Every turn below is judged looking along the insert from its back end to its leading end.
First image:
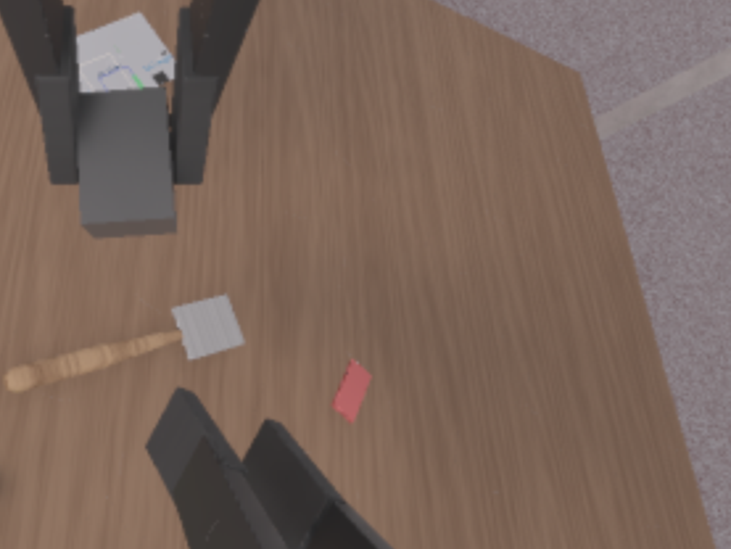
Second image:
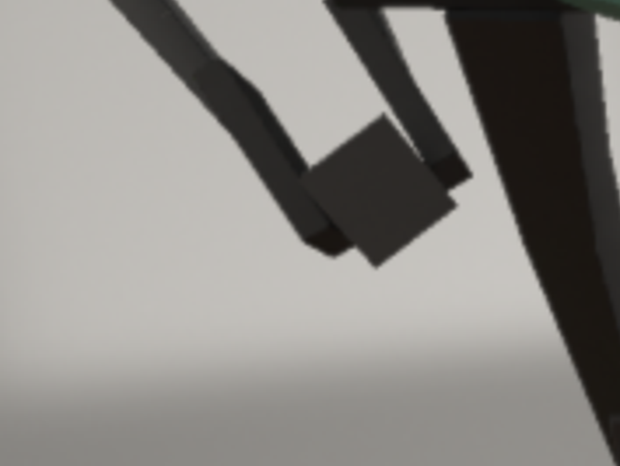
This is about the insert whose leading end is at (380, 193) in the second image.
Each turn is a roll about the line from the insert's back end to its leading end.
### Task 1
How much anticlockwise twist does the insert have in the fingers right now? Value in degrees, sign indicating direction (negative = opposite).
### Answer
-6
